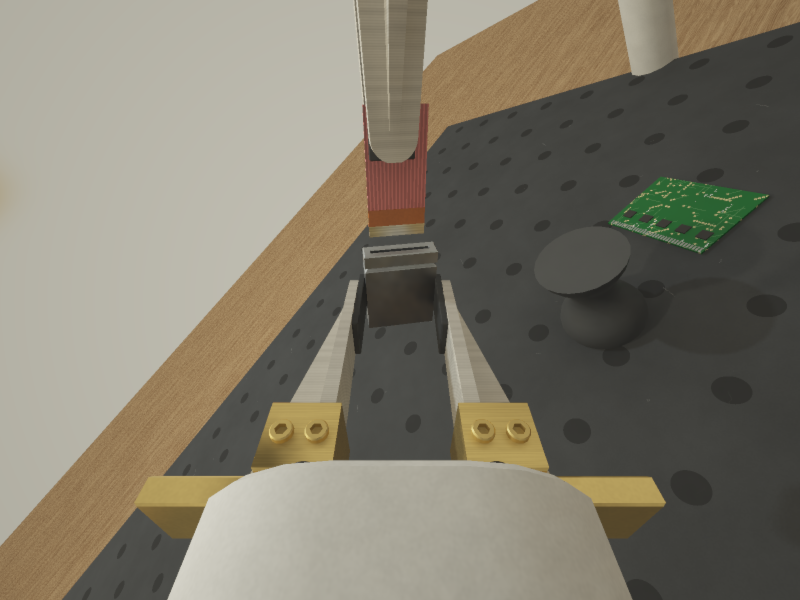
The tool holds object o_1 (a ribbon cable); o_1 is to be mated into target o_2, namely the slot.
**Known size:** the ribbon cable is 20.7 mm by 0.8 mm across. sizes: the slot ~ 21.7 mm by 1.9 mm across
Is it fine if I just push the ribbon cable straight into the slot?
Not yet. Swing the ribbon cable's rear end 6° closer to the camera, pivoting on its leading end. Shift the ribbon cable 1 mm right and 5 mm closer to the camera. Then slide it straight in.

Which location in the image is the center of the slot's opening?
x=400, y=249

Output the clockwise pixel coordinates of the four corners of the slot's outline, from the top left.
x=370, y=250, x=428, y=245, x=429, y=247, x=371, y=252

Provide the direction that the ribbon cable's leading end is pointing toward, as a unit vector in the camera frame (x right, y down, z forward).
[0.00, 0.83, 0.55]

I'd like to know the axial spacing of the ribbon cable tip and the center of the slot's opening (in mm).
3

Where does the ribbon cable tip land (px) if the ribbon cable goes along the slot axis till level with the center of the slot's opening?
x=396, y=242

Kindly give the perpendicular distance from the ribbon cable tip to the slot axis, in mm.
5
